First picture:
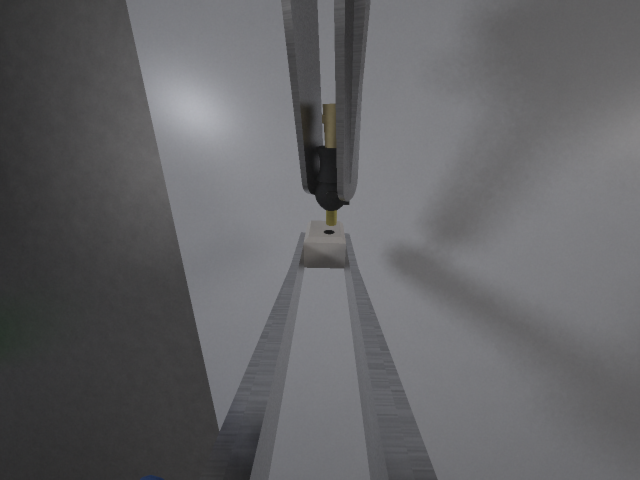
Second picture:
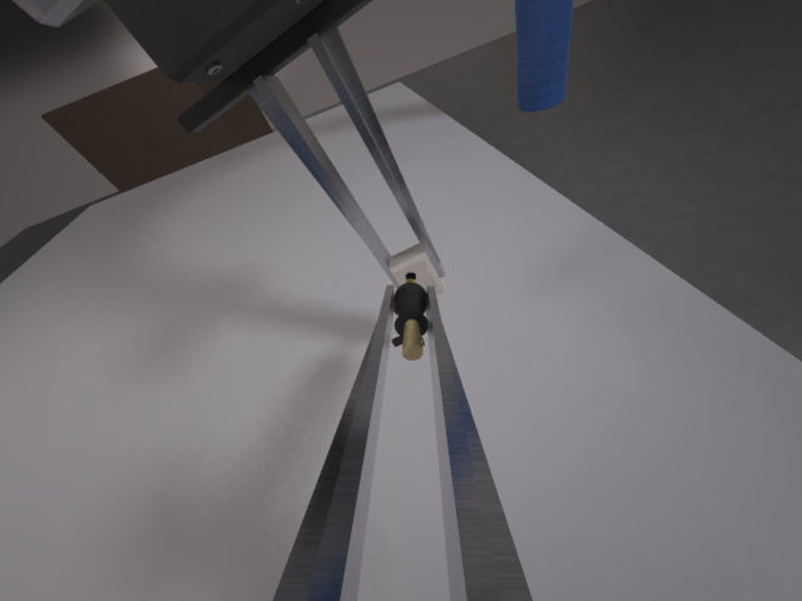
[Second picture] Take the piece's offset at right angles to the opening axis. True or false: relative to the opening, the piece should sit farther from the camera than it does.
False
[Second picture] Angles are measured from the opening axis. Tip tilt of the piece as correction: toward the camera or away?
As correction, the tip should be tilted 3° toward the camera.
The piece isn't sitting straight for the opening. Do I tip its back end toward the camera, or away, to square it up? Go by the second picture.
Away
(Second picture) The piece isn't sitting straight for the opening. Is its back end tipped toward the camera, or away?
Toward
